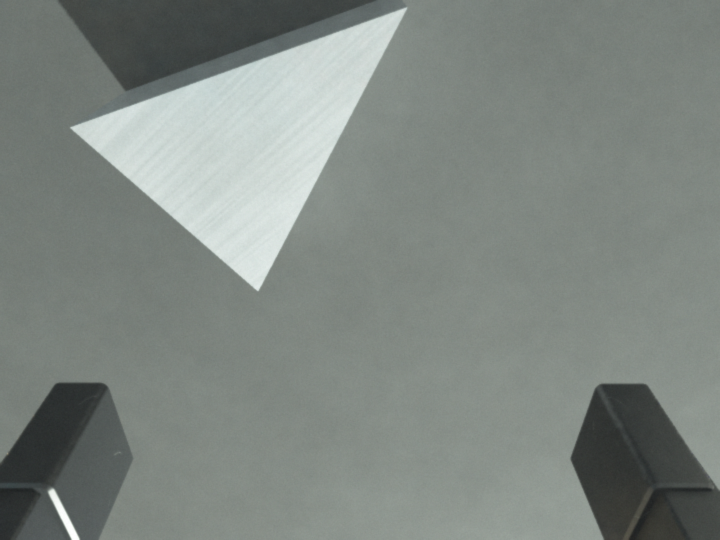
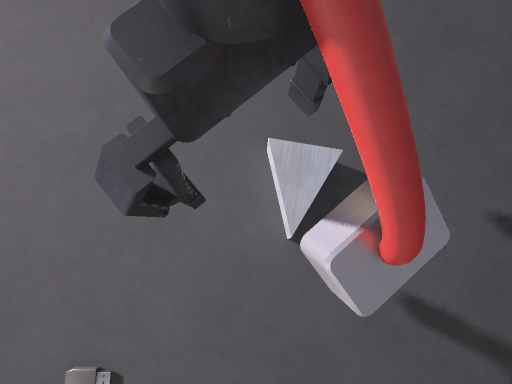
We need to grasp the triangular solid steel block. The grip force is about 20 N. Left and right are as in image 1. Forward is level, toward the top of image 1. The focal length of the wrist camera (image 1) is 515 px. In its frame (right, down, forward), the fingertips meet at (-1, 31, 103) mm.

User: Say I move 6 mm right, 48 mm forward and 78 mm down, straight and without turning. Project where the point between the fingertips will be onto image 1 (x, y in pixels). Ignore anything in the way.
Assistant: (375, 83)

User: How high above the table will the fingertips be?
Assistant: 19 mm

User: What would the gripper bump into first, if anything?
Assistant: The triangular solid steel block

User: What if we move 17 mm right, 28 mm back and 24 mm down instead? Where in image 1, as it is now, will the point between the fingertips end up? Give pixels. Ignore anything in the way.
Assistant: (416, 426)

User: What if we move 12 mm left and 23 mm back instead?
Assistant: (299, 494)

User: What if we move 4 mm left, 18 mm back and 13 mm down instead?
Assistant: (337, 433)
